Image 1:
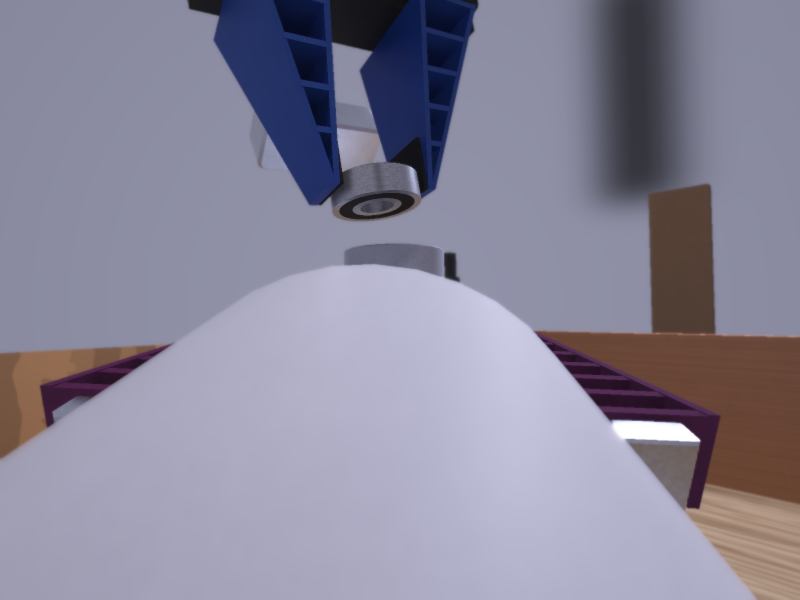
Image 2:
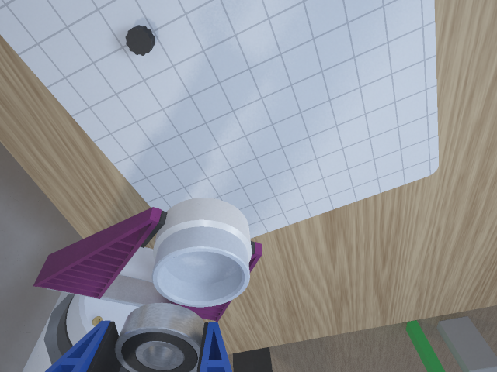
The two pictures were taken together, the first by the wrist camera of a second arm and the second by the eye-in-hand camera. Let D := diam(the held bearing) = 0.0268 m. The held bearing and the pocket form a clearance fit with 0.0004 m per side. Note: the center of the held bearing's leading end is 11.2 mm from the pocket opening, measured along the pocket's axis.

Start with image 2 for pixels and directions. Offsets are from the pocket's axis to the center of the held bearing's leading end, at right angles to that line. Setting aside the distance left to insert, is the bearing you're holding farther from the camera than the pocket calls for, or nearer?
Farther

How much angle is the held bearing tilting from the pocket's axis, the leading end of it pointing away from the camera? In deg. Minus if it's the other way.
7

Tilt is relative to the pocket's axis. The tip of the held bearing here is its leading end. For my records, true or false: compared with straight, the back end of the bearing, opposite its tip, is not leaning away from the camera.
True

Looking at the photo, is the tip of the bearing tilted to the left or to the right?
To the right.

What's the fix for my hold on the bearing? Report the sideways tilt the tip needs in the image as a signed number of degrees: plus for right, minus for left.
-6°
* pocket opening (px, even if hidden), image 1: (394, 251)
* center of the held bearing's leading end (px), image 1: (377, 207)
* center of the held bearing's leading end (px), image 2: (166, 331)
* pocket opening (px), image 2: (201, 280)
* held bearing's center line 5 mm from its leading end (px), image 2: (162, 346)
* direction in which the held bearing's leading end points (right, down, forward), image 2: [0.01, -0.46, 0.89]
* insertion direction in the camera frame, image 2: [-0.07, -0.58, 0.81]
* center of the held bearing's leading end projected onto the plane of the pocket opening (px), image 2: (171, 299)
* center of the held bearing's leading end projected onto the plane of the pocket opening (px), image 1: (377, 244)
